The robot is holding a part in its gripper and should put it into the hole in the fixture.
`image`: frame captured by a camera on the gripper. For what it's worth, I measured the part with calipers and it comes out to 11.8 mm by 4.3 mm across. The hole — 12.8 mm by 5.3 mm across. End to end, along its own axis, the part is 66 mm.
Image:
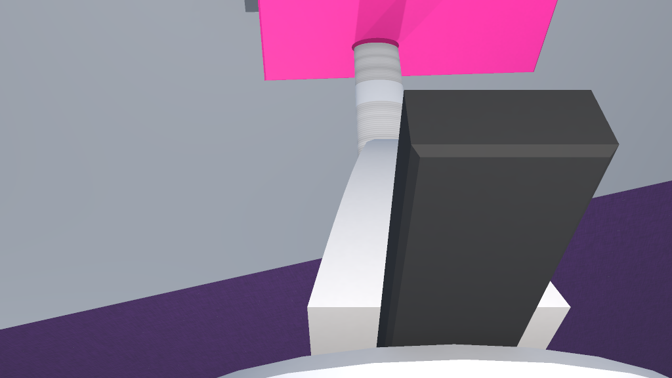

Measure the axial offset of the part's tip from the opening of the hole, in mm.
0.6 mm
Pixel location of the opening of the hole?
[375, 46]
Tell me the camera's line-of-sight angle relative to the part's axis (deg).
33°
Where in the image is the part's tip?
[375, 47]
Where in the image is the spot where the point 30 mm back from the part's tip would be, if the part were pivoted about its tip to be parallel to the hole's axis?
[394, 118]
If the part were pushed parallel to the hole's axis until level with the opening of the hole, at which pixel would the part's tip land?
[375, 46]
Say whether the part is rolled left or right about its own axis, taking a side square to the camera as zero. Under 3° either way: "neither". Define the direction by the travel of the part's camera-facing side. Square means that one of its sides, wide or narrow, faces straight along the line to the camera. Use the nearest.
Right
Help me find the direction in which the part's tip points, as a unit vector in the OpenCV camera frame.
[0.00, -0.73, 0.68]
